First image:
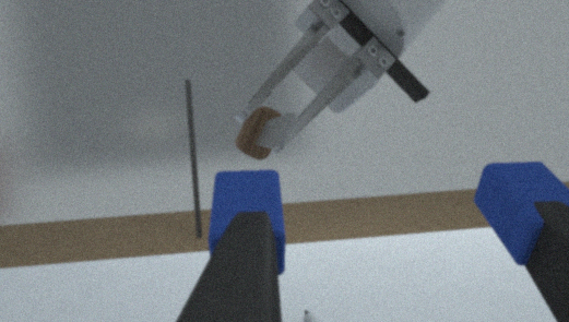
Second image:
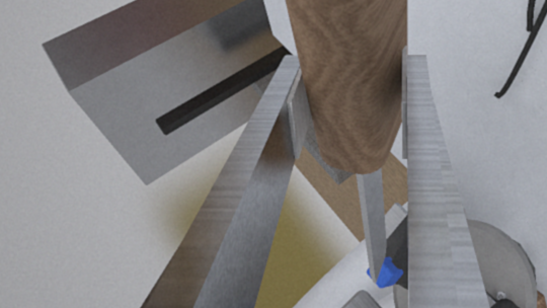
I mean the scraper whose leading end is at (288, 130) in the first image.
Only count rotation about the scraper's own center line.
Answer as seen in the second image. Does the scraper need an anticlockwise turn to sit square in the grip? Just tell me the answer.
yes
